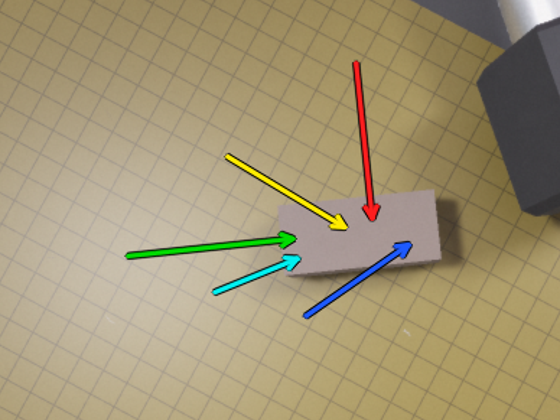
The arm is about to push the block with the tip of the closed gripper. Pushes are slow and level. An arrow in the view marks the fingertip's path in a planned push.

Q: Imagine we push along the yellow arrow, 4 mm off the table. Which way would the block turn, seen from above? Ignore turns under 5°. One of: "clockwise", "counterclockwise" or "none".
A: counterclockwise
